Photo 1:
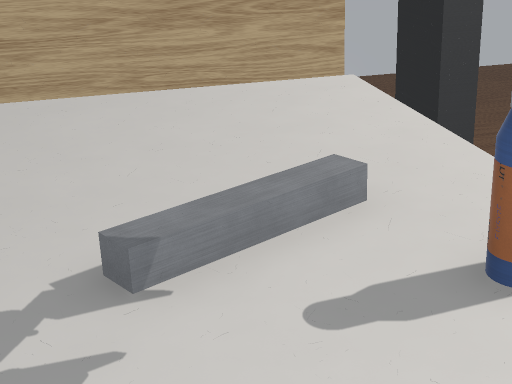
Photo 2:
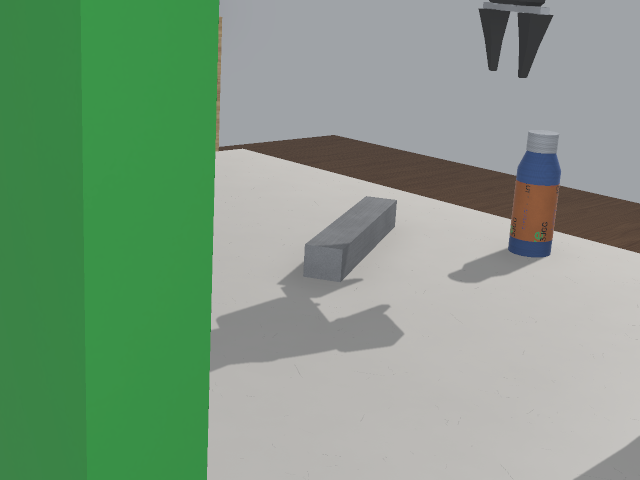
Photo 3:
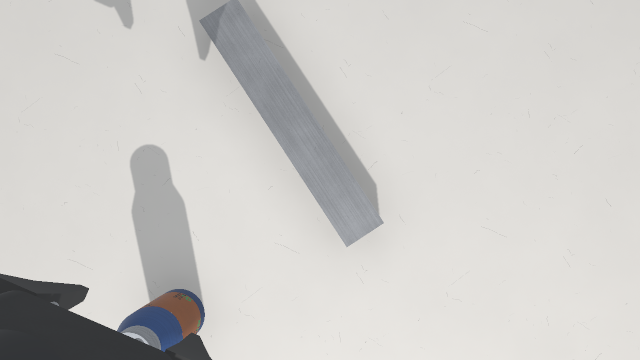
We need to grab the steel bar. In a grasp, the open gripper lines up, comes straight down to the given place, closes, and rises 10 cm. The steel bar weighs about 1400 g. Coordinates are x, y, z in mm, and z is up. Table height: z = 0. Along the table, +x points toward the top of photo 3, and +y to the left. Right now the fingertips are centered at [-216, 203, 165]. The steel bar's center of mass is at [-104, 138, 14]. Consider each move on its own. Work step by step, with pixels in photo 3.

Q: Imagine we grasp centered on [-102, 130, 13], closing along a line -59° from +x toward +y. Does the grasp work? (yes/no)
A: Open fingertips: [271, 138] and [331, 102]
Their height above the table: 13 mm
Way in: clear.
The fingers overlap it by 14 mm from their tips.
Width at the pads: 32 mm
Once gripped, the pads press on it head-on.
Weight: about 1400 g
Center of mass: [291, 123], 2 mm horizontally from the middle of where it's gripped
The pads can hold that.
Answer: yes

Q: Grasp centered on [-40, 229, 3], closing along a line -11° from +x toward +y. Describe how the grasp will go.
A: Open fingertips: [167, 76] and [181, 9]
Their height above the table: 3 mm
Way in: clear.
Between the pads: nothing. They close 19 mm to the side of it.
Answer: The fingers miss it, and close on air.

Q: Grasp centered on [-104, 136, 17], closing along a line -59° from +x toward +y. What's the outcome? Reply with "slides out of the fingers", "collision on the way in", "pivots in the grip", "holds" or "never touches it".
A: Open fingertips: [263, 141] and [324, 105]
Their height above the table: 17 mm
Way in: clear.
The fingers overlap it by 11 mm from their tips.
Width at the pads: 32 mm
Once gripped, the pads press on it head-on.
Weight: about 1400 g
Center of mass: [291, 123], 1 mm horizontally from the middle of where it's gripped
The pads can hold that.
Answer: holds

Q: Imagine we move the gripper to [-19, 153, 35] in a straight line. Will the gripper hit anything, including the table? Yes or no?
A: Path of the gripper's tip: [137, 316] to [269, 1]
Height above the table: 165 mm to 35 mm
Nothing is in the way.
Answer: No

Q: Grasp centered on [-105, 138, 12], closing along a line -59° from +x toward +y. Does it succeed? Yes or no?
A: Open fingertips: [261, 144] and [321, 107]
Their height above the table: 12 mm
Way in: clear.
The fingers overlap it by 15 mm from their tips.
Width at the pads: 32 mm
Once gripped, the pads press on it head-on.
Weight: about 1400 g
Center of mass: [291, 123], 1 mm horizontally from the middle of where it's gripped
The pads can hold that.
Answer: Yes
